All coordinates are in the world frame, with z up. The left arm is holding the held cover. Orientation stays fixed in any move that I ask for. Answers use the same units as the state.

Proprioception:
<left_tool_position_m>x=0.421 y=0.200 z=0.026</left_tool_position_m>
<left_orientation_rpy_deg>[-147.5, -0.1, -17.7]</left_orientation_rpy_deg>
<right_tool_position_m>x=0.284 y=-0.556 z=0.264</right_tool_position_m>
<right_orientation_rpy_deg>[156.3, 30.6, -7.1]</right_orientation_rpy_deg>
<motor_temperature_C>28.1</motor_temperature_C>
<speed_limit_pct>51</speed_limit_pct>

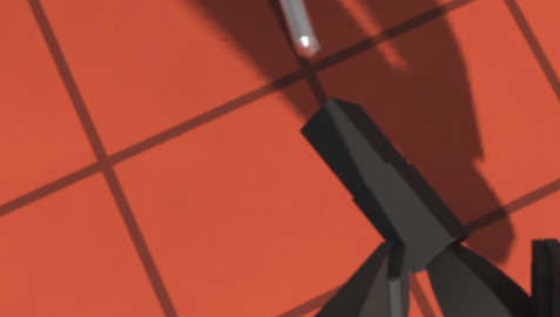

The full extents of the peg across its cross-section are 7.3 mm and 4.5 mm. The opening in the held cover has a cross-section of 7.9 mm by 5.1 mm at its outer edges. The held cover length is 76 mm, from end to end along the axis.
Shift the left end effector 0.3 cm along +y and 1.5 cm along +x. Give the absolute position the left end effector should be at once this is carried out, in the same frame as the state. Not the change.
x=0.436 y=0.203 z=0.026
